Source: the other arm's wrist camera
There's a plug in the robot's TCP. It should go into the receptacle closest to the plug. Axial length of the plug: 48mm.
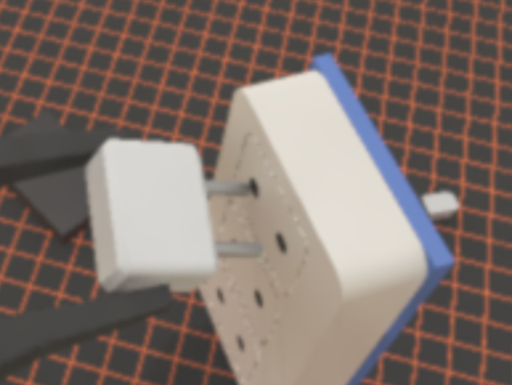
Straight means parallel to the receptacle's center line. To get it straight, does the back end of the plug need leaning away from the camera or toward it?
Away from the camera
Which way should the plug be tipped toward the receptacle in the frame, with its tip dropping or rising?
rising
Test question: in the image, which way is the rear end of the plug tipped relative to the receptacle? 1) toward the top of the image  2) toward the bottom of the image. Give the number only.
1
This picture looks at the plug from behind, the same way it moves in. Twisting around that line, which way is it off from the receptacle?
Clockwise.
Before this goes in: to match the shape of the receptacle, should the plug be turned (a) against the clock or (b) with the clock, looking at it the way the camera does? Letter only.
a
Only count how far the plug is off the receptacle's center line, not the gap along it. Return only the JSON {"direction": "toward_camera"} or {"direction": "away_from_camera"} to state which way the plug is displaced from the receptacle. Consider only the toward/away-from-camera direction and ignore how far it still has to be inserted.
{"direction": "away_from_camera"}
